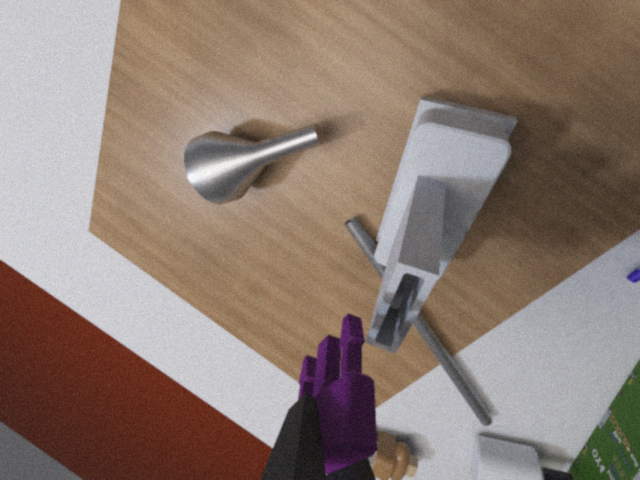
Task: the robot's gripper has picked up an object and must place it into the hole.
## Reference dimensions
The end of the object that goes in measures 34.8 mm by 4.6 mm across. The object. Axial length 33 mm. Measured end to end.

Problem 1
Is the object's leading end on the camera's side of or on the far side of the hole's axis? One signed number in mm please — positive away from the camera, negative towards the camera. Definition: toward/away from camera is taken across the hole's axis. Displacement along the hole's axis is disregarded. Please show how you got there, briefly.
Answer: Leading end at (329, 340), hole at (396, 314)
Gap along the axis ≈ 11.4 mm
Pushed straight in, it lands at (340, 312)
Its miss has a component of 16.2 px away from the camera
Scale that way ≈ 1.92 px/mm
Offset = 16.2 / 1.92 = 8.4 mm
Final answer: 8.4
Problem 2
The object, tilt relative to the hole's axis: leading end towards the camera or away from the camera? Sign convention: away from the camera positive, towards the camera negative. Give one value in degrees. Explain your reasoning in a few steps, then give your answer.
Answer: If it were straight, the object would be seen about 59° from end-on
It's seen about 60° from end-on
Its rear end leans 60 - 59 = 1° away from the camera, so its leading end points towards the camera
Final answer: -1
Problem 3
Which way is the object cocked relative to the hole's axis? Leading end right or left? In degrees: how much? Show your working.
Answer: Leading end at (329, 340)
20 mm back along its center line: (324, 410)
If it were straight, that would be at (305, 404)
The difference has a component of 19.7 px right
At about 3.87 px/mm, that's 19.7 / 3.87 = 5.1 mm
Its rear end leans asin(5.1 / 20) = 15° that way, so its leading end points left
Final answer: left, 15 degrees
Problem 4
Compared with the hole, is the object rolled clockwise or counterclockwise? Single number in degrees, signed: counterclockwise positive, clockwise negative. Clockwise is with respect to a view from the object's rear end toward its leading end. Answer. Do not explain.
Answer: -19
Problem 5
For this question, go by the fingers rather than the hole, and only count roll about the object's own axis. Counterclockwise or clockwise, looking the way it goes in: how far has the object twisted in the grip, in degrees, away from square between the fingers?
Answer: counterclockwise, 12 degrees
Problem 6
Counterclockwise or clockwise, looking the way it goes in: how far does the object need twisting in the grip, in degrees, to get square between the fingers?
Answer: clockwise, 12 degrees
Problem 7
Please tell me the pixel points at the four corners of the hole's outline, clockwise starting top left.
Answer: (404, 271), (425, 279), (390, 347), (374, 341)
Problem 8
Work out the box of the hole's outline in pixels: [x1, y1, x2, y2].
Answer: [374, 271, 425, 347]
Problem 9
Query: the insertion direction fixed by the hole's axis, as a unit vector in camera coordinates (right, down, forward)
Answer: [0.33, -0.58, 0.74]
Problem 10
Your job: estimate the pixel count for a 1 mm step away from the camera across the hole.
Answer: 2.1
